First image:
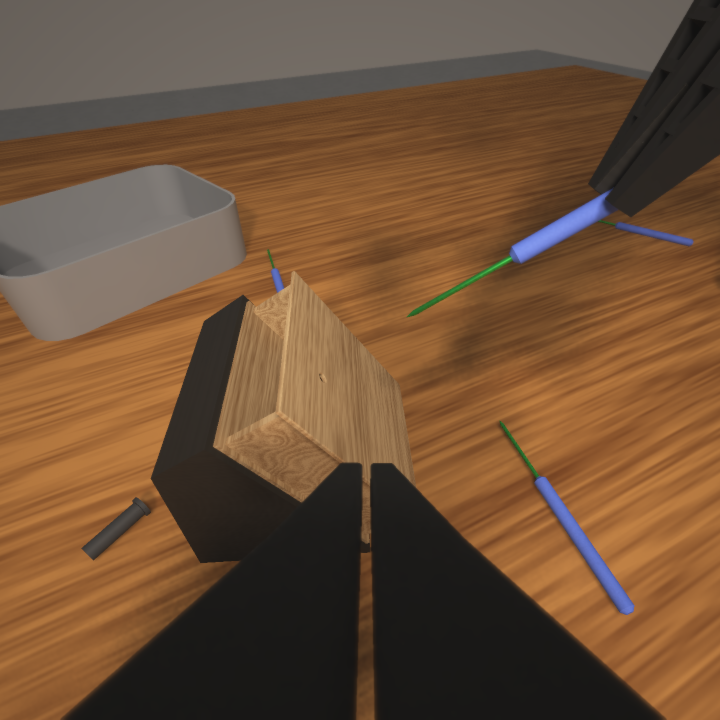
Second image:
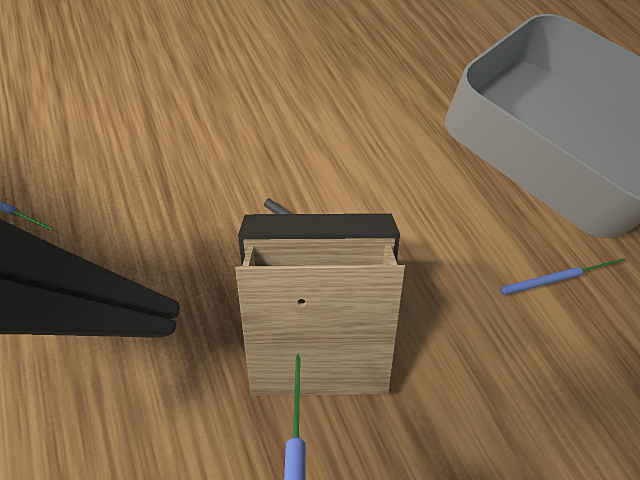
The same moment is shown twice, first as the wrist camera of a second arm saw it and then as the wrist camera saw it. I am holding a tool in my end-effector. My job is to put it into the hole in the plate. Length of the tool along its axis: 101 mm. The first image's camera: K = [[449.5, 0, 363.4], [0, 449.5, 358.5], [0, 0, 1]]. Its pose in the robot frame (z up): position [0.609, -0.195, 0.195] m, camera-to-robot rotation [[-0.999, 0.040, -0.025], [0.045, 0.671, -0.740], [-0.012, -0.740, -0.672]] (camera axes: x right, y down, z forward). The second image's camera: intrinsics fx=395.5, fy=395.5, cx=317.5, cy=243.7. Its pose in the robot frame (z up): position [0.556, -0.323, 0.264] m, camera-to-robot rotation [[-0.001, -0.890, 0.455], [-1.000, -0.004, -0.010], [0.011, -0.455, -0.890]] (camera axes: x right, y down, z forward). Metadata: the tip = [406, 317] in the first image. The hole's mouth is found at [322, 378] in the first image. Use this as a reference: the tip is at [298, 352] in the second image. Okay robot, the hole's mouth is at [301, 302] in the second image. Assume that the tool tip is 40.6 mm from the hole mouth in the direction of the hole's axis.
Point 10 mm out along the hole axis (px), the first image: [344, 366]
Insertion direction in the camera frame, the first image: [-0.83, 0.45, 0.34]
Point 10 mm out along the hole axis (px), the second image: [301, 315]
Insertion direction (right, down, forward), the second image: [-0.02, -0.49, 0.87]
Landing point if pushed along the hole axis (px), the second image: [300, 292]
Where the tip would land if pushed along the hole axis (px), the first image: [312, 369]

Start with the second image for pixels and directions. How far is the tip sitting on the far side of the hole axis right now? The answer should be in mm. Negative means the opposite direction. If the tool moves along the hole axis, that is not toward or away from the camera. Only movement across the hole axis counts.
-6.1

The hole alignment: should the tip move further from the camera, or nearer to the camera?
Further

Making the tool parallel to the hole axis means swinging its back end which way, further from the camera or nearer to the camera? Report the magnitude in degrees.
0.0°

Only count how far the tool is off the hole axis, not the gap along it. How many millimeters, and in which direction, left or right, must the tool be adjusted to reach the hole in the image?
0.8 mm, right

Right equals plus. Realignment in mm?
0.8 mm

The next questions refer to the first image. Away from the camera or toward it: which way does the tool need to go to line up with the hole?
away

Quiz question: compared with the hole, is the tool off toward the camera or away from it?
Toward it

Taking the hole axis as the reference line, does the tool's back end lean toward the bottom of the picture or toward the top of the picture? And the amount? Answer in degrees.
0.2° up
